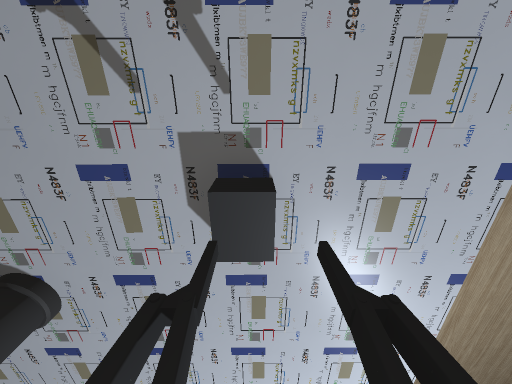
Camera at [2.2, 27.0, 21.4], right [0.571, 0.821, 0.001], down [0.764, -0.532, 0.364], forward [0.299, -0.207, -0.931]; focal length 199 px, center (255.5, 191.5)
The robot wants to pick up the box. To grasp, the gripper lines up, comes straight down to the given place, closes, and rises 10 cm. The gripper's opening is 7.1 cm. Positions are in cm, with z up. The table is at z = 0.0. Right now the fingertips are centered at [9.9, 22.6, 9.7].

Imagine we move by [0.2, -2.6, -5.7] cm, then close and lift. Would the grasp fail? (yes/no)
no

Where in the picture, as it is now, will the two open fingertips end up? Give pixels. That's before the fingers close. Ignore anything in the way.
[208, 225] and [279, 226]

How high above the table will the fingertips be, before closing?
4.0 cm
